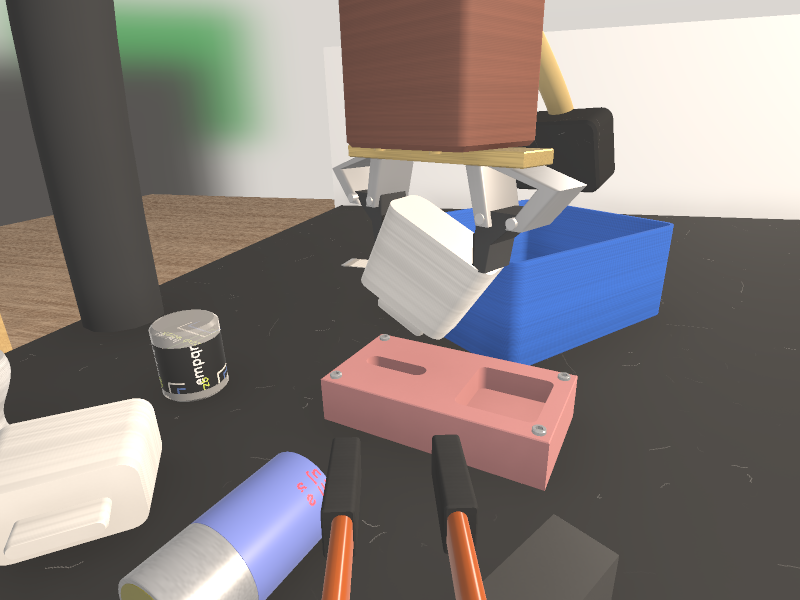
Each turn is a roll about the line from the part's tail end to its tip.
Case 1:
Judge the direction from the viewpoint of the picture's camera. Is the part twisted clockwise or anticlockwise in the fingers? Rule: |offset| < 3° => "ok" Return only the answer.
Anticlockwise
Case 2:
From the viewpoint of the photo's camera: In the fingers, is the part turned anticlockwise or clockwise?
Anticlockwise
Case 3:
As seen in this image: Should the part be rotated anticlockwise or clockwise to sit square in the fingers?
Clockwise
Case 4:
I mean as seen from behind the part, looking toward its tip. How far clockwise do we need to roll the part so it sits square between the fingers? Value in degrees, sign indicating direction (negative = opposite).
20
